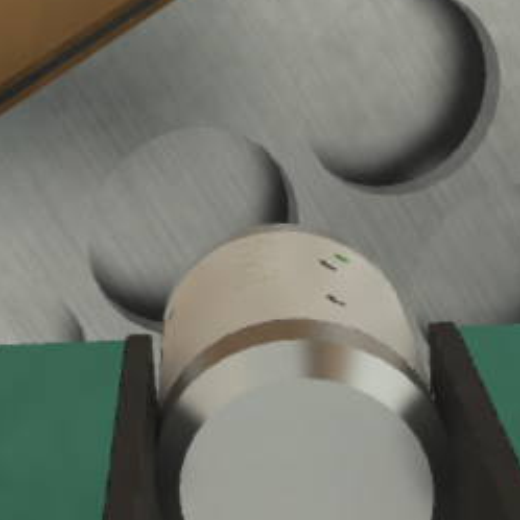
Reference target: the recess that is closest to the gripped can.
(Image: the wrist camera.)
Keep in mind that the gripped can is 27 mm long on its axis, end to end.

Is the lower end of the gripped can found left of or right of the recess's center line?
Left

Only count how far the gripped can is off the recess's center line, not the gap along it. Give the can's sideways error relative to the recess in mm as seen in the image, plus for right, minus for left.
-2.3 mm

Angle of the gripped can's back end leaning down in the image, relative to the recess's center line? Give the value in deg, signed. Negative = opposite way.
0

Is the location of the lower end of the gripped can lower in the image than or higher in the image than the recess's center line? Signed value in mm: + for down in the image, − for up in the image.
-5.1

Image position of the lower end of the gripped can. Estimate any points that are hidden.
(281, 327)

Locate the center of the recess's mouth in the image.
(195, 233)

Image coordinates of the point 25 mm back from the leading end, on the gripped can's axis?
(303, 481)

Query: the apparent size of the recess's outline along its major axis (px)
220 px

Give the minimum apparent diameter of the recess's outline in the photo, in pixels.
198 px

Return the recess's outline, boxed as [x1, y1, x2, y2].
[88, 127, 297, 336]

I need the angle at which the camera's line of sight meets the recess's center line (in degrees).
27°

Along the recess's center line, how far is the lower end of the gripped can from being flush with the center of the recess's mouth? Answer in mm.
36.5 mm

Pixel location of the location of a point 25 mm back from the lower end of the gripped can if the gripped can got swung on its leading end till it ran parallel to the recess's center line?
(398, 476)

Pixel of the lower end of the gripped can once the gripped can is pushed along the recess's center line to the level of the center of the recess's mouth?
(177, 195)

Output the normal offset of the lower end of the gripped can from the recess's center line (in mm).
5.6 mm
